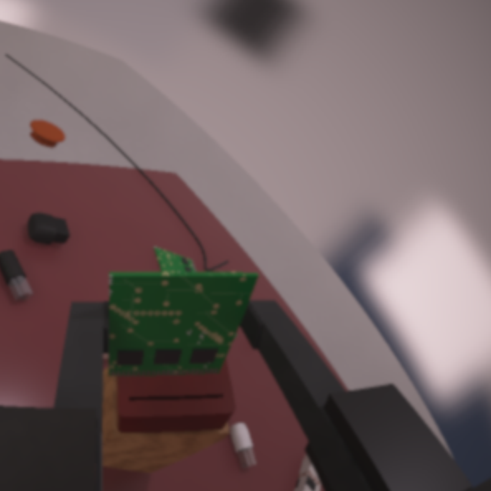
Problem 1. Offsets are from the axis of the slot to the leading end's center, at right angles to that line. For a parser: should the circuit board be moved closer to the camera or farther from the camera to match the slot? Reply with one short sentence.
It should be moved farther from the camera.
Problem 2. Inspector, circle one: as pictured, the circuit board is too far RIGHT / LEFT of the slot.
Left
